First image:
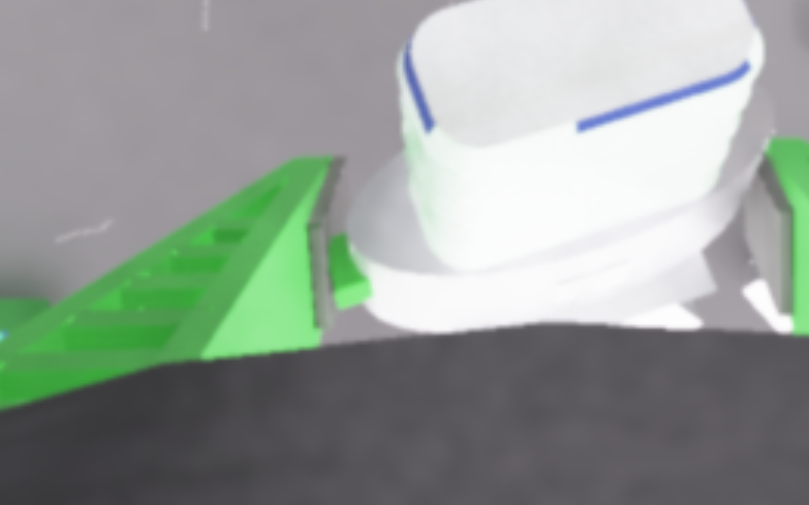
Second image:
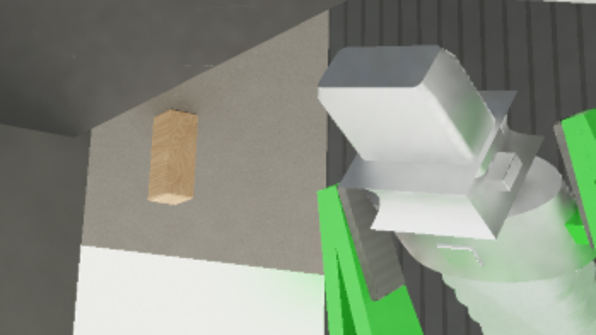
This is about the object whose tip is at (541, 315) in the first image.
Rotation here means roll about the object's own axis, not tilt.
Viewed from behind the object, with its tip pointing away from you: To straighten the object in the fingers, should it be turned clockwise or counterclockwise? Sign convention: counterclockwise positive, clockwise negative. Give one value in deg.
-18
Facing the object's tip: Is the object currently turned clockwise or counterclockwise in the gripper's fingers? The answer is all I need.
clockwise
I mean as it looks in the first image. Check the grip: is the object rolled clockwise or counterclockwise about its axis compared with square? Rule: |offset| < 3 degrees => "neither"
counterclockwise
